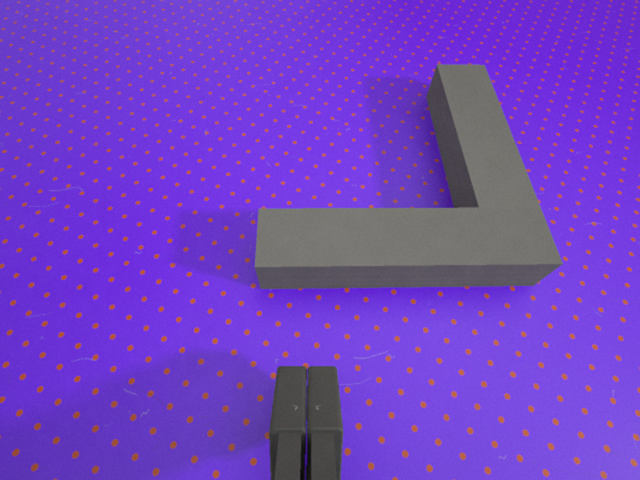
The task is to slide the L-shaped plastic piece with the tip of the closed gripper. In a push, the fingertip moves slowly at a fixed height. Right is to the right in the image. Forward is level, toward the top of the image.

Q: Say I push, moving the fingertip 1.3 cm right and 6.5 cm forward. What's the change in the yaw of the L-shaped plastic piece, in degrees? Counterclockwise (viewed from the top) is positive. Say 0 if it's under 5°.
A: -12
